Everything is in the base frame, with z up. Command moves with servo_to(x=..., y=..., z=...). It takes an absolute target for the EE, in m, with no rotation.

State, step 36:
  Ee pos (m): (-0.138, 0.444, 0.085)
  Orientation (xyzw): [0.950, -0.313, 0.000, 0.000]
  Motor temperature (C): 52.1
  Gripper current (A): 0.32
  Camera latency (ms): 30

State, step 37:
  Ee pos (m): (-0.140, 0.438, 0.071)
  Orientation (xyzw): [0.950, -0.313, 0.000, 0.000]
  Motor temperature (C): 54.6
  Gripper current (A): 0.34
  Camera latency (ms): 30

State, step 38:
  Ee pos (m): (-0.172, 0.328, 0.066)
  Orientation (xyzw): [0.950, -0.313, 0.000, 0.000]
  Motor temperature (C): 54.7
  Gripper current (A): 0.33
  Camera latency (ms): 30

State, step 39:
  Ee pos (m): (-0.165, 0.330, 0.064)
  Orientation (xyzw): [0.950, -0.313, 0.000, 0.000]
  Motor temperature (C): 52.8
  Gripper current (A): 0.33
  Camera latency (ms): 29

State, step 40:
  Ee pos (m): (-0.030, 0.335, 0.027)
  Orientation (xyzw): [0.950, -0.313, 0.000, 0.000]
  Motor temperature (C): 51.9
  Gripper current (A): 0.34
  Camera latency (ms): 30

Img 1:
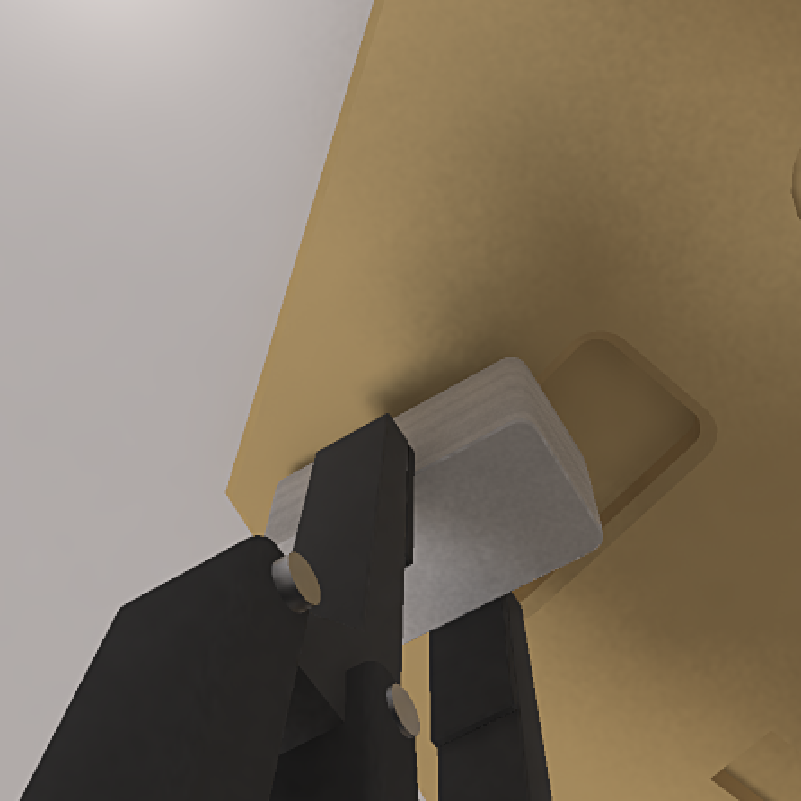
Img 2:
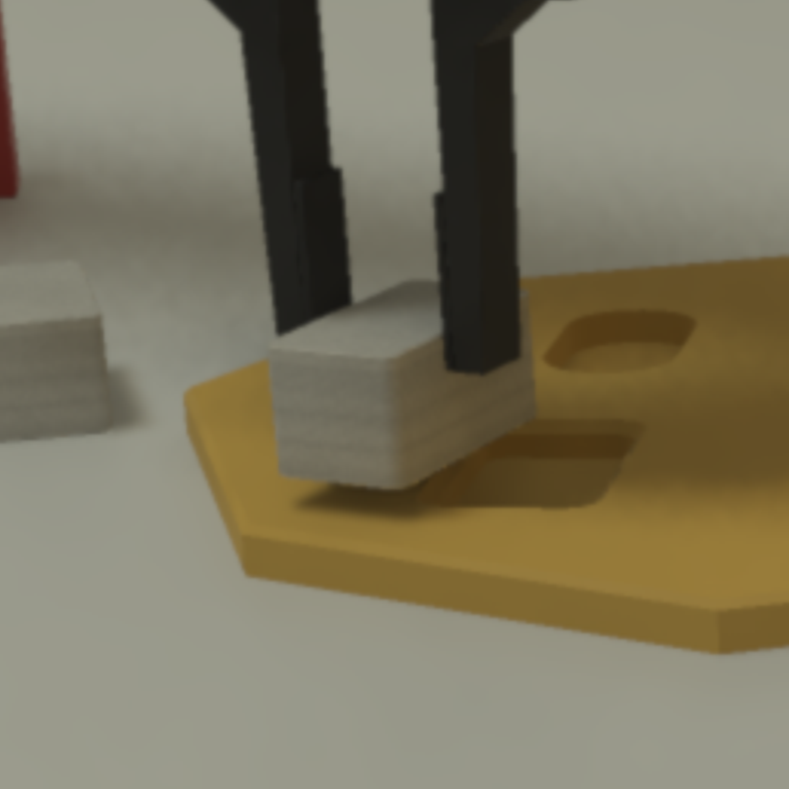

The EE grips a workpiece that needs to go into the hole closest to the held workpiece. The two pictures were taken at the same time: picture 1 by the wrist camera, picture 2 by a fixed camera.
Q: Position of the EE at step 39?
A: (-0.165, 0.330, 0.064)
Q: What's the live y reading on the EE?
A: 0.335 m
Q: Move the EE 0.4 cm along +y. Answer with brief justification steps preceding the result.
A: Now at (-0.030, 0.335, 0.027)
Move by (0.000, 0.004, 0.000)
x: -0.030 + 0.000 = -0.030
y: 0.335 + 0.004 = 0.339
z: 0.027 + 0.000 = 0.027
So: servo_to(x=-0.030, y=0.339, z=0.027)
